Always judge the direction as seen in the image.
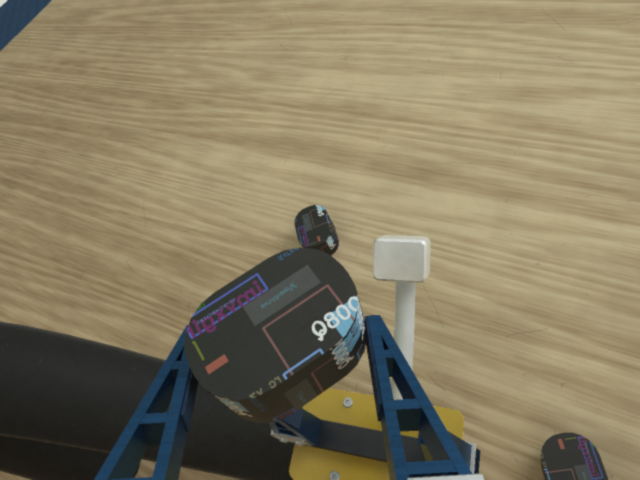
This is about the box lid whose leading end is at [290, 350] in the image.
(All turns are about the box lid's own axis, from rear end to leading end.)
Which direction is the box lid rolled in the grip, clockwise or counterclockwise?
Counterclockwise

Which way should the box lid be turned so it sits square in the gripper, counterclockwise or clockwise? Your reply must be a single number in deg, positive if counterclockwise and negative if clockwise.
-29.7
